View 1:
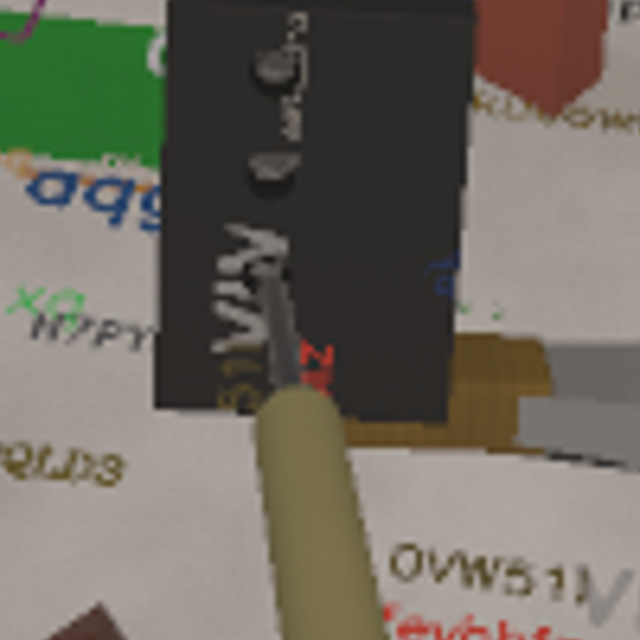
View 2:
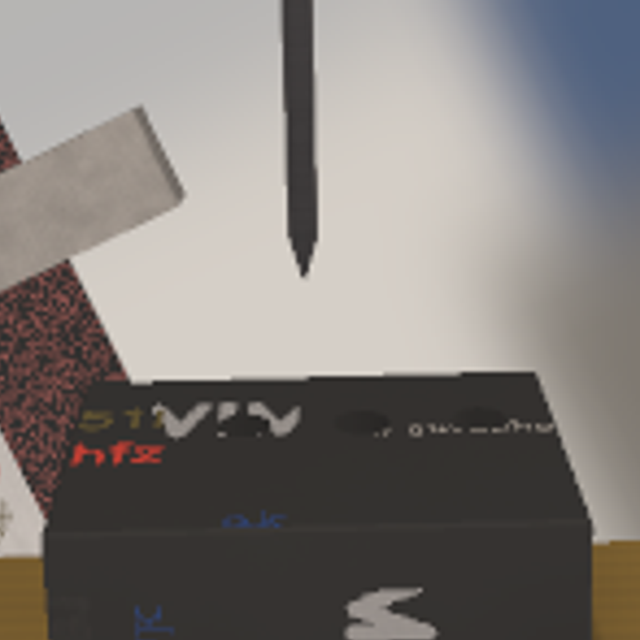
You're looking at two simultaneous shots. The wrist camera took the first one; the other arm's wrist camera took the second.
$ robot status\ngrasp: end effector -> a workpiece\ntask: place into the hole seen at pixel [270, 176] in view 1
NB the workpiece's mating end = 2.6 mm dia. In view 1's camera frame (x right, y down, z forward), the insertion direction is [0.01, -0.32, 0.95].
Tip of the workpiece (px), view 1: (270, 274)
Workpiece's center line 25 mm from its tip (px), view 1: (290, 389)
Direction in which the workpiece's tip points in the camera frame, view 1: [-0.09, -0.31, 0.95]
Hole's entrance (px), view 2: (361, 422)
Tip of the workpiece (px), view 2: (304, 277)
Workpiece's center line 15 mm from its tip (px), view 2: (299, 111)
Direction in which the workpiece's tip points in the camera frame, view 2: [0.03, 0.93, 0.35]
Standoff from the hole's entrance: 14 mm
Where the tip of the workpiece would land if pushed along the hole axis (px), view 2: (309, 426)
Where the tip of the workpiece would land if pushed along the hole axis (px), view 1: (274, 221)
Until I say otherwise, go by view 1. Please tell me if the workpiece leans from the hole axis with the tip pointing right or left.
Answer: Left
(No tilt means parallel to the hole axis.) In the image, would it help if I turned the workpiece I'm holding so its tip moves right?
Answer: Yes
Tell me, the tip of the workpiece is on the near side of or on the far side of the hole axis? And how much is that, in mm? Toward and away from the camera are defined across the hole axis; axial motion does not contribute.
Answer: 5 mm to the far side
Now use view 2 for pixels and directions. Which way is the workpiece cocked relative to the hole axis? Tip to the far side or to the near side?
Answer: Far side
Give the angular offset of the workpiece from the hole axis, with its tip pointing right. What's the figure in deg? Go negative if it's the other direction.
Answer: -0.5
